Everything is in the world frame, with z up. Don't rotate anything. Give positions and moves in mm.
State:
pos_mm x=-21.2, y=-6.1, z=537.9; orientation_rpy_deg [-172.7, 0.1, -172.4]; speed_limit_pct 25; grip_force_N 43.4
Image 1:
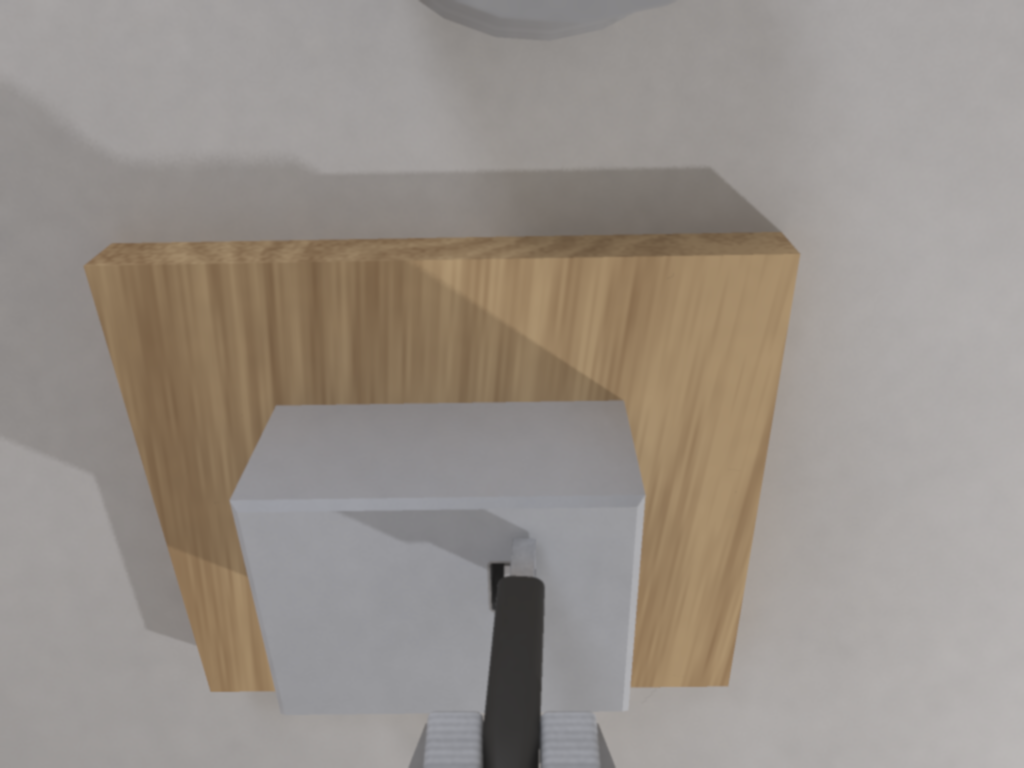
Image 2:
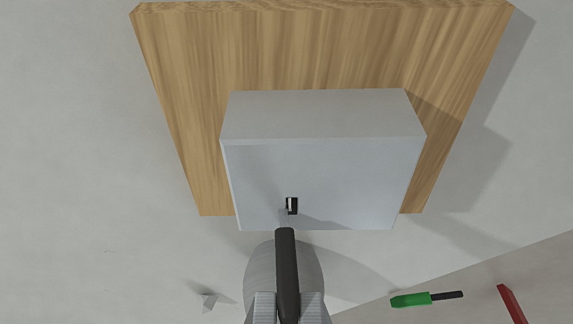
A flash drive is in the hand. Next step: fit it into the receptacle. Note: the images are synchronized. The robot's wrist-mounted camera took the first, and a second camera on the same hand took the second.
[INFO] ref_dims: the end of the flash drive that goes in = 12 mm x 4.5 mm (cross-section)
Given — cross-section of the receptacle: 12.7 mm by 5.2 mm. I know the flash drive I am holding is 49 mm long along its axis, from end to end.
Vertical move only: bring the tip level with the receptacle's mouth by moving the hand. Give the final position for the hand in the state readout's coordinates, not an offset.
x=-21.2, y=-6.1, z=537.4

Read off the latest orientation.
[-172.7, 0.1, -172.4]

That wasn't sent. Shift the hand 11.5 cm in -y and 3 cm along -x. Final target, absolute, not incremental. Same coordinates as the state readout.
x=-51.2, y=-121.1, z=537.9
